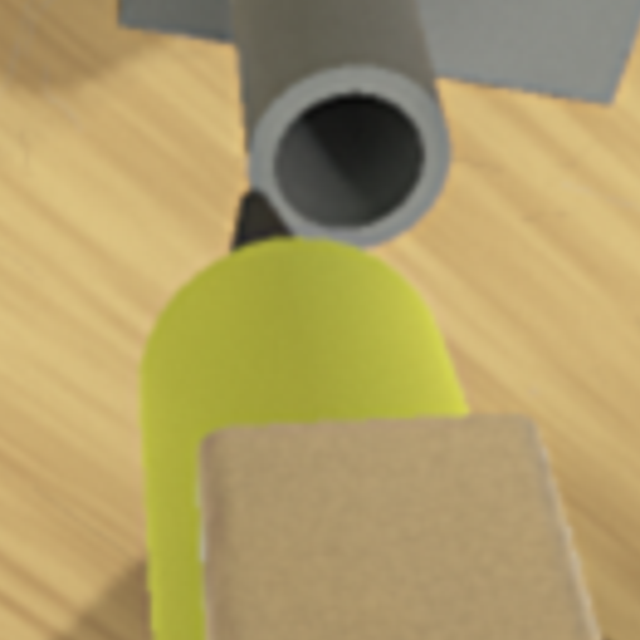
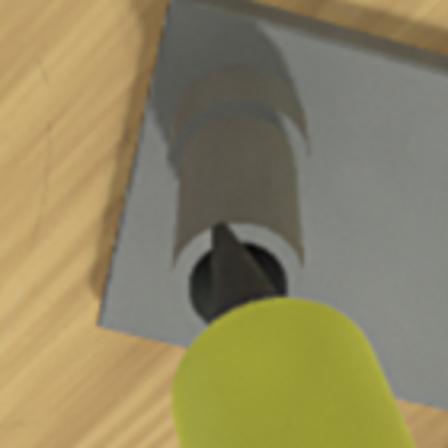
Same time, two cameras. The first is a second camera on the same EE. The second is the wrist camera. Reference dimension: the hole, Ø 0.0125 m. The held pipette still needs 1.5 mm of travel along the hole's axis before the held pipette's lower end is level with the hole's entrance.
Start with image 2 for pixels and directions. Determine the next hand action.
Swing the held pipette's back end 9° left, pivoting on its tip. Shift the held pipette 0.0022 m right and 0.0081 m away from the camera. Then push it straight in.
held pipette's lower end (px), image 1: (253, 202)
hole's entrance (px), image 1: (349, 162)
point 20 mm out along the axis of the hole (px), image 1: (370, 289)
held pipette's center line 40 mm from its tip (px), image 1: (295, 407)
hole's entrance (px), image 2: (238, 288)
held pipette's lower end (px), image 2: (221, 231)
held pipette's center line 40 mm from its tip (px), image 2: (280, 412)
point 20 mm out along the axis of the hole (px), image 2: (237, 368)
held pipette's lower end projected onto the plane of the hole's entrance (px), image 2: (221, 226)
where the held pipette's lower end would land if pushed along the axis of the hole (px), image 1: (252, 193)

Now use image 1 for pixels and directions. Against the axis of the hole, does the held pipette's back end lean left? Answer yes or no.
no

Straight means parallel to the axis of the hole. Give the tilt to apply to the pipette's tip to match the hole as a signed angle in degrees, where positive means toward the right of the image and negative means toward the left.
+3°
